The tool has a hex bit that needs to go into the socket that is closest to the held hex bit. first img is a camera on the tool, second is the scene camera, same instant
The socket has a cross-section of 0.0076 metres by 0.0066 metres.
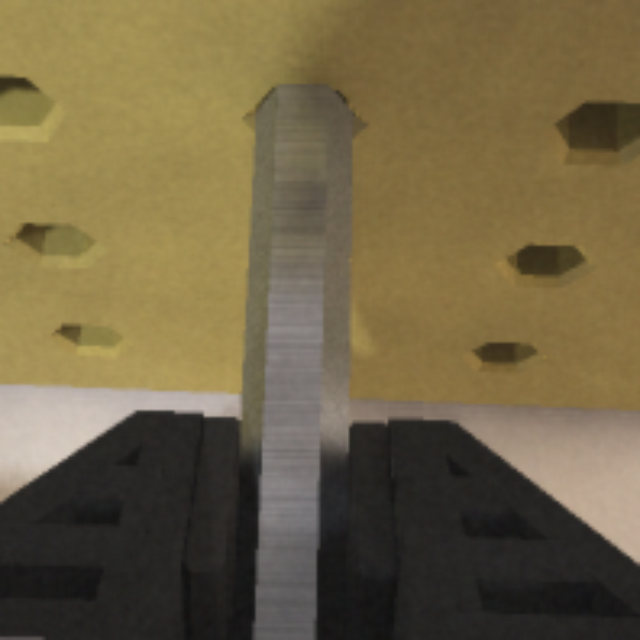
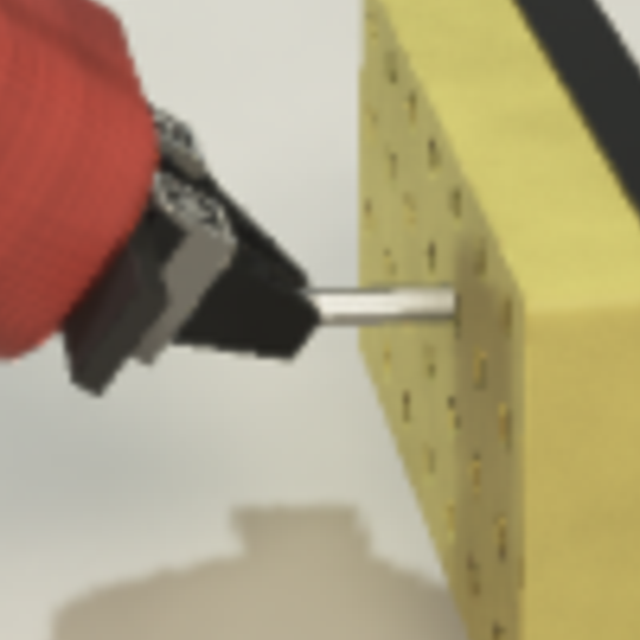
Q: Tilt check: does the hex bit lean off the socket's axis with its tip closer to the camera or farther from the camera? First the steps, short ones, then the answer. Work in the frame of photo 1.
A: Tip at [304, 107]
30 mm back along its center line: [292, 498]
If it were straight, that would be at [287, 504]
The difference has a component of 6.1 px closer to the camera
At about 4.43 px/mm, that's 6.1 / 4.43 = 1.4 mm
Its tail end leans asin(1.4 / 30) = 3° that way, so its tip points farther from the camera
=> farther
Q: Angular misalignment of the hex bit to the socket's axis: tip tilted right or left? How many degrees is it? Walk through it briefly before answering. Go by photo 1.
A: Tip at [304, 107]
30 mm back along its center line: [292, 498]
If it were straight, that would be at [287, 504]
The difference has a component of 4.4 px right
At about 15.82 px/mm, that's 4.4 / 15.82 = 0.3 mm
Its tail end leans asin(0.3 / 30) = 1° that way, so its tip points left
=> left, 1°
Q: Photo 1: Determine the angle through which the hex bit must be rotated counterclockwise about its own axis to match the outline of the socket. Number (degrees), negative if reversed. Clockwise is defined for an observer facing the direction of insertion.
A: -3
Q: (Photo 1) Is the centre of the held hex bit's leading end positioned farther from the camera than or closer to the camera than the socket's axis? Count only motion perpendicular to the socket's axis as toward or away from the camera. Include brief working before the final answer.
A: Photo 1: tip at [304, 107], socket at [305, 122]
Photo 2: tip at [453, 302], socket at [454, 313]
Let g be the gap along the axis, d the offset away from photo 1's camera, and s the offset to the right in photo 1
s ≈ -0.1 mm
In photo 1 it looks -1.1 mm out along the axis: 0.83 g + 0.57 d = -1.1
In photo 2 it looks -2.1 mm across the axis (down is positive): 0.89 d + 0.45 s = -2.1
Solving: g = 0.3 mm, d = -2.3 mm
=> closer
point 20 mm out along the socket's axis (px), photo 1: [294, 369]
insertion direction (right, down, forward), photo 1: [0.04, -0.93, 0.35]
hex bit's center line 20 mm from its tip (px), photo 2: [344, 306]
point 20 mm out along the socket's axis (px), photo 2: [345, 322]
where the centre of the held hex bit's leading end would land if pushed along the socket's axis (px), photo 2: [454, 301]
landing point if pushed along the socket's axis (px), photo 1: [305, 103]
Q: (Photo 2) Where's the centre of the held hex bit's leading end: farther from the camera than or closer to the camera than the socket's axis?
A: closer
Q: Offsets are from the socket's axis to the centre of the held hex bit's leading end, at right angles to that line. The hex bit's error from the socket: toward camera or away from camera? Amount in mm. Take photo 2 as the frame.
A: Toward camera, 1.0 mm.
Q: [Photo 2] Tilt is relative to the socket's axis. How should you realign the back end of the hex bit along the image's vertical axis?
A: Tilt it down
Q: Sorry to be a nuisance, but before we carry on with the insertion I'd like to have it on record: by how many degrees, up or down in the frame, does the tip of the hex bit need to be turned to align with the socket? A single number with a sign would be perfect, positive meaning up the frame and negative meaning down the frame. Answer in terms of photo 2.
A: +2°
